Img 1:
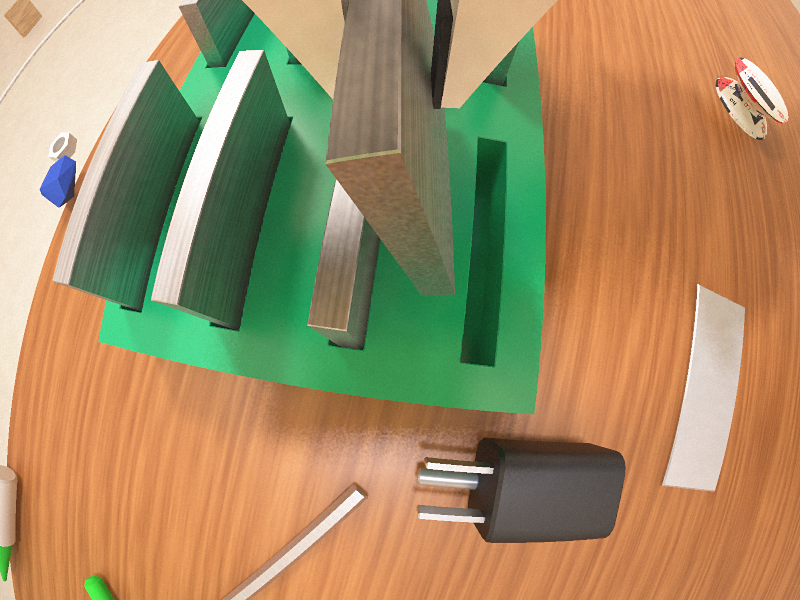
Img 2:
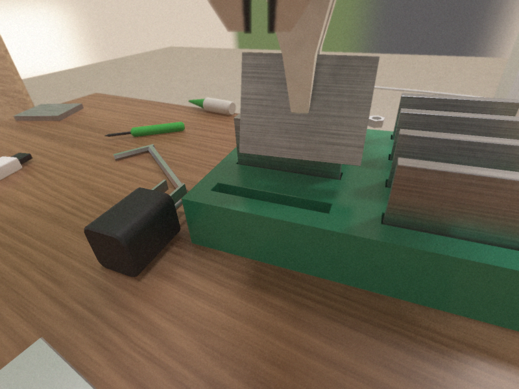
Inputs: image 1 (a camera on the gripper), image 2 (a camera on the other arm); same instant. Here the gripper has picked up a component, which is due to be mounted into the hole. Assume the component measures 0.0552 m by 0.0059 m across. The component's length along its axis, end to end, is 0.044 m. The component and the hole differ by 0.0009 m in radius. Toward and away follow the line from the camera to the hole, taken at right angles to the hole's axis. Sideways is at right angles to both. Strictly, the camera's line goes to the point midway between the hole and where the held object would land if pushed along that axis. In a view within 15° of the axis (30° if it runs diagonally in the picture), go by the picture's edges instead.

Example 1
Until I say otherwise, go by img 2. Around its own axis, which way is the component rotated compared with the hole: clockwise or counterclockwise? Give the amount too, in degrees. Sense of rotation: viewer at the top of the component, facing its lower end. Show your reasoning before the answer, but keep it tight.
Across its lower end, its midline runs from (241, 151) to (360, 164)
Matched to the hole, that would run from (243, 150) to (360, 166)
So it's rolled about 7° counterclockwise
=> counterclockwise, 7 deg
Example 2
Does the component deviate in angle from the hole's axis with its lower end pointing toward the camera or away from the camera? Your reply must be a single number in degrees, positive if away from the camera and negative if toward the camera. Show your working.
If it were straight, the component would be seen about 63° from end-on
It's seen about 77° from end-on
Its top leans 77 - 63 = 14° away from the camera, so its lower end points toward the camera
=> -14
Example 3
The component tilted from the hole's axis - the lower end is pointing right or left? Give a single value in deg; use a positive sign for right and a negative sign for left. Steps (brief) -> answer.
Lower end at (298, 158)
10 mm back along its center line: (300, 136)
If it were straight, that would be at (298, 137)
The difference has a component of 1.9 px right
At about 2.25 px/mm, that's 1.9 / 2.25 = 0.8 mm
Its top leans asin(0.8 / 10) = 5° that way, so its lower end points left
=> -5
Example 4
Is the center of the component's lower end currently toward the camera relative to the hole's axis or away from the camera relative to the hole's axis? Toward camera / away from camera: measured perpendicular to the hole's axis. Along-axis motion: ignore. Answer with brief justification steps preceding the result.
Img 2: lower end at (298, 158), hole at (268, 196)
Img 1: lower end at (434, 163), hole at (488, 239)
Let g be the gap along the axis, d the offset away from img 2's camera, and s the offset to the right in img 2
s ≈ 13.7 mm
In img 2 it looks 17.3 mm out along the axis: 0.82 g + 0.56 d - 0.03 s = 17.3
In img 1 it looks 6.6 mm out along the axis: 0.42 g - 0.67 d + 0.61 s = 6.6
Solving: g = 13.9 mm, d = 11.3 mm
=> away
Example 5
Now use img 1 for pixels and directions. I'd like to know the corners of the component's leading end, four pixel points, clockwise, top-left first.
(417, 73), (441, 70), (455, 294), (422, 296)
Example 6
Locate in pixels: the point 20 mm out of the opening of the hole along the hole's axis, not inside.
(514, 202)
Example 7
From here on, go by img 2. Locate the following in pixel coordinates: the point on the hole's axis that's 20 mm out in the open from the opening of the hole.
(266, 157)
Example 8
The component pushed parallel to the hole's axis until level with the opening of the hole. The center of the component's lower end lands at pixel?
(297, 183)
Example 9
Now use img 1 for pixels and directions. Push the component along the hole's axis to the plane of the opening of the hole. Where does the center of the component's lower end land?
(427, 193)
